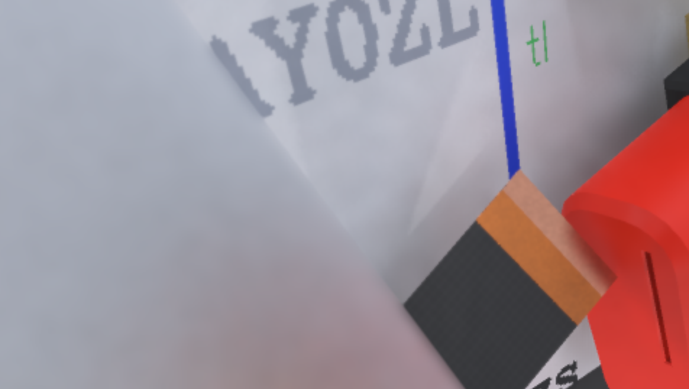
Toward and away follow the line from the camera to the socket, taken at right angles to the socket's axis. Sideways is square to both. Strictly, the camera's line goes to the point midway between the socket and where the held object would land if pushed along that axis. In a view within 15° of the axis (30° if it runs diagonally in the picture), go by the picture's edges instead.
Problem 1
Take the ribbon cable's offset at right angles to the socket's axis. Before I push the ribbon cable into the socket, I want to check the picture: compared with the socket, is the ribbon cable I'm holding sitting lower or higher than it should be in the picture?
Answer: higher
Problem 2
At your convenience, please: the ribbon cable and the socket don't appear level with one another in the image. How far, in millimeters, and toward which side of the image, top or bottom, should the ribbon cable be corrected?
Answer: Toward the bottom, 18 mm
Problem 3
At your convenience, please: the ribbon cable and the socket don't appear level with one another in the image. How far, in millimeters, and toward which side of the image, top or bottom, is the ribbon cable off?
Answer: Toward the top, 18 mm
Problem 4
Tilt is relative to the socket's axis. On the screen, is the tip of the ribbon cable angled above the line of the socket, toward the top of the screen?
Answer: Yes
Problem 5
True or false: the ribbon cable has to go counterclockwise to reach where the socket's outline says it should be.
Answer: False.
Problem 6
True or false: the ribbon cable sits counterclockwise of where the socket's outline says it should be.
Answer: True.
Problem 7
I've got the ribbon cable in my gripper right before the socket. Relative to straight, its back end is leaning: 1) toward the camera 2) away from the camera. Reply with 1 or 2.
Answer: 2
